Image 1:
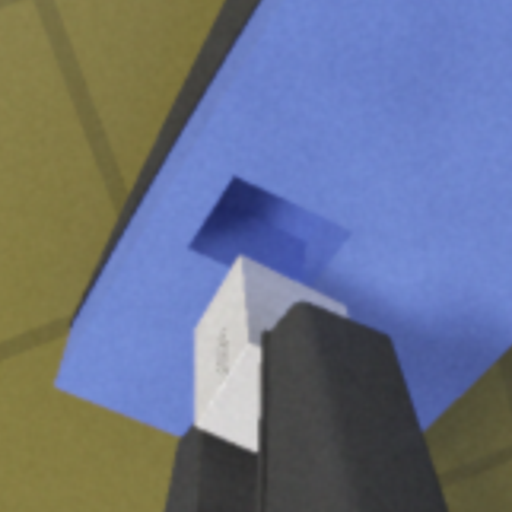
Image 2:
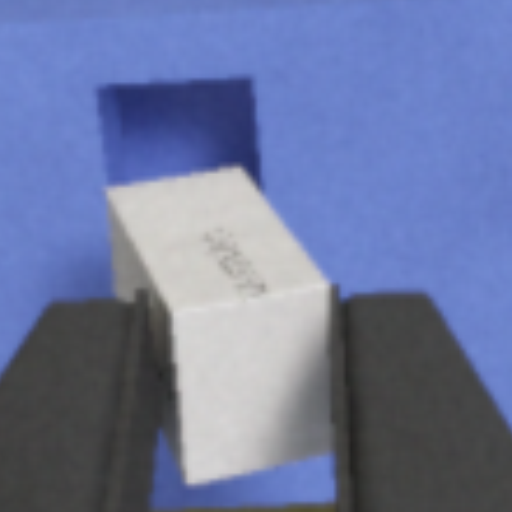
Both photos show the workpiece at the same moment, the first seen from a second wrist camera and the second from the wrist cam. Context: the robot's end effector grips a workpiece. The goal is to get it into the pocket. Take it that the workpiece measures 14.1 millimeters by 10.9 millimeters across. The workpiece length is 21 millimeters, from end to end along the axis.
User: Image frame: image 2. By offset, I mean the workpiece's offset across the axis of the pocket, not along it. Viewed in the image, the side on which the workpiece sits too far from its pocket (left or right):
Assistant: Right
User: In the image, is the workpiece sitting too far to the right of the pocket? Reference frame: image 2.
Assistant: Yes
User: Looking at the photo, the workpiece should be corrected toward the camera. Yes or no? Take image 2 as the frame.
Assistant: Yes
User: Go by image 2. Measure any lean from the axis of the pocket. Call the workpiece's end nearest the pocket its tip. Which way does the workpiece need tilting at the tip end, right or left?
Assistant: Right
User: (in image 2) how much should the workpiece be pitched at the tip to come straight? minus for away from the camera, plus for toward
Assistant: +4°
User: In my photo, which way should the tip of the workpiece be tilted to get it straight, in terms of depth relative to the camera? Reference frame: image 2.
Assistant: Toward the camera
